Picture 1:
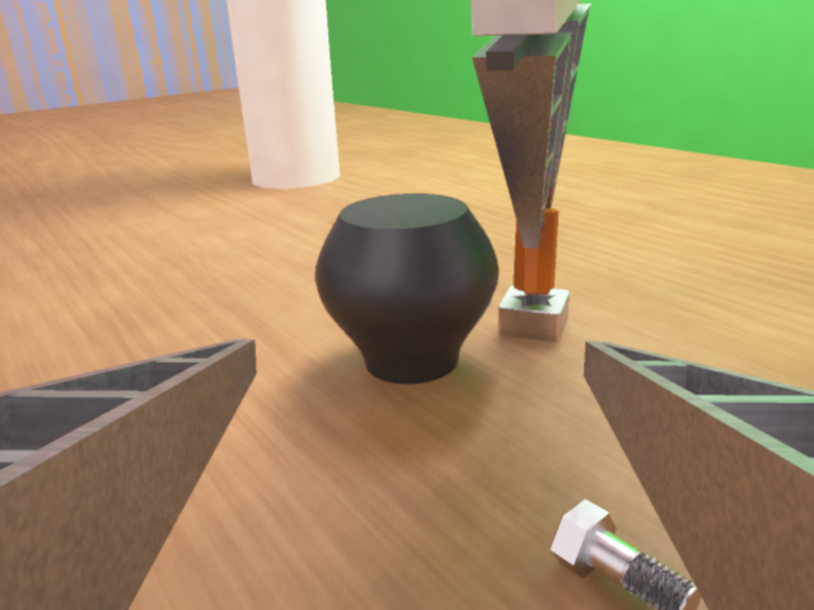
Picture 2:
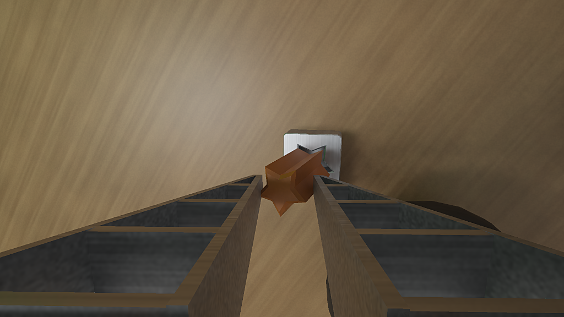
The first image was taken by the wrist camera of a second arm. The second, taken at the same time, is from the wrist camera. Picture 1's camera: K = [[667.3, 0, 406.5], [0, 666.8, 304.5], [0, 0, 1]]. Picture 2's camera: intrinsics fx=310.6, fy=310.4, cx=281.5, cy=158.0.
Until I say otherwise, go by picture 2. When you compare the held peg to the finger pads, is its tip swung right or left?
Right
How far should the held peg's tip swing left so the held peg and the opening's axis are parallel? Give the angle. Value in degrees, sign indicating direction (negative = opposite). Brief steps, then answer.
Tip at x=310, y=165
30 mm back along its center line: x=285, y=185
If it were straight, that would be at x=302, y=186
The difference has a component of 16.9 px left
At about 2.86 px/mm, that's 16.9 / 2.86 = 5.9 mm
Its back end leans asin(5.9 / 30) = 11° that way, so its tip points right
Answer: +11
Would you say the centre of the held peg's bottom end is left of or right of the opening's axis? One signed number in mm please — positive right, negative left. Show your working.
Tip at x=310, y=165, opening at x=311, y=163
Gap along the axis ≈ 3.1 mm
Pushed straight in, it lands at x=311, y=164
Its miss has a component of 0.1 px left
Scale that way ≈ 2.24 px/mm
Offset = 0.1 / 2.24 = 0.0 mm
Answer: 0.0
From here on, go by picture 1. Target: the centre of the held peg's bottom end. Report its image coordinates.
x=534, y=292
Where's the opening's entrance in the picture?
x=534, y=298
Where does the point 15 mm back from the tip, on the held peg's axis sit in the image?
x=536, y=258
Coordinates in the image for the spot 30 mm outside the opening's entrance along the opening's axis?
x=536, y=233
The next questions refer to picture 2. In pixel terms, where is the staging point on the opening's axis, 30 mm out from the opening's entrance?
x=303, y=183
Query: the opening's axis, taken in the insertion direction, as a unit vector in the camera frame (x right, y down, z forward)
[0.18, -0.22, 0.96]
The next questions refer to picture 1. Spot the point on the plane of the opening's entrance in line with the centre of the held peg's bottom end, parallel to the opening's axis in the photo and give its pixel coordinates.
x=534, y=298
